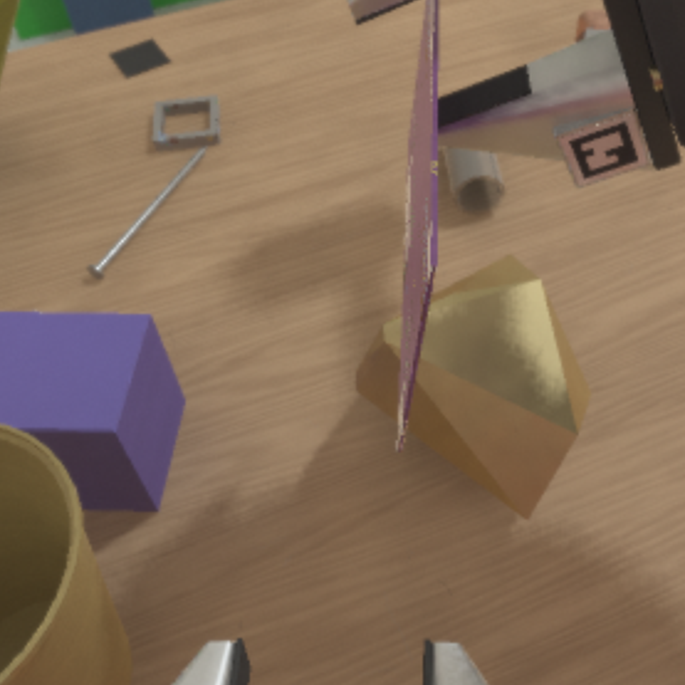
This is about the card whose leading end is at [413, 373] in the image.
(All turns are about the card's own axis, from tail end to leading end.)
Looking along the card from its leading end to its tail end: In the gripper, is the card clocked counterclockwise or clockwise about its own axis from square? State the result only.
Clockwise
